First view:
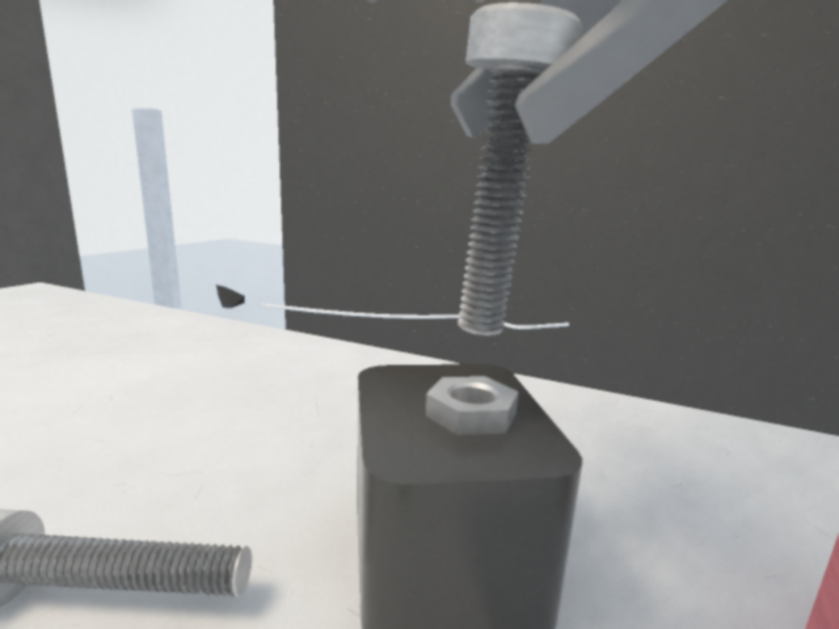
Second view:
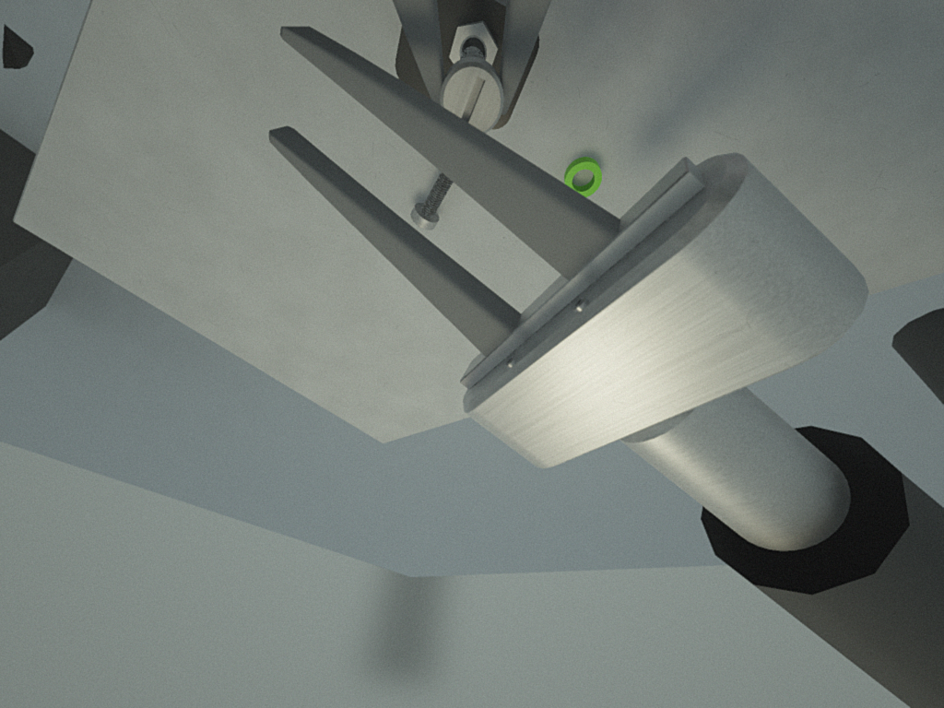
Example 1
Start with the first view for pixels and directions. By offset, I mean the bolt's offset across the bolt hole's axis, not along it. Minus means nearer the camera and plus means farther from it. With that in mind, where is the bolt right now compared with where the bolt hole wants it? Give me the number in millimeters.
-1.1 mm
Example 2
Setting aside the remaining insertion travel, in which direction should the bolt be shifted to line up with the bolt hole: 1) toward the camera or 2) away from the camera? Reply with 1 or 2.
2
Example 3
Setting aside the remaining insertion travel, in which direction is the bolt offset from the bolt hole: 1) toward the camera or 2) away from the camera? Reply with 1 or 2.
1
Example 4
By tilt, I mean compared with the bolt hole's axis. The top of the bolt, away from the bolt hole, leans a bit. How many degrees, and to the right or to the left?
3.5° to the right
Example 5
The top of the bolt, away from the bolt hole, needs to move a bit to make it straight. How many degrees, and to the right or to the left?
3.5° to the left
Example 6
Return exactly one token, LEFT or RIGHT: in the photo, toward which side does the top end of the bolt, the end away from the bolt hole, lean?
RIGHT
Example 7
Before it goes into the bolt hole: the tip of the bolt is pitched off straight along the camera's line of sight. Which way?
Away from the lens
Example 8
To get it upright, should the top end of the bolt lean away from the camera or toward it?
away
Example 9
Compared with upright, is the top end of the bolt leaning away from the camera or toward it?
toward
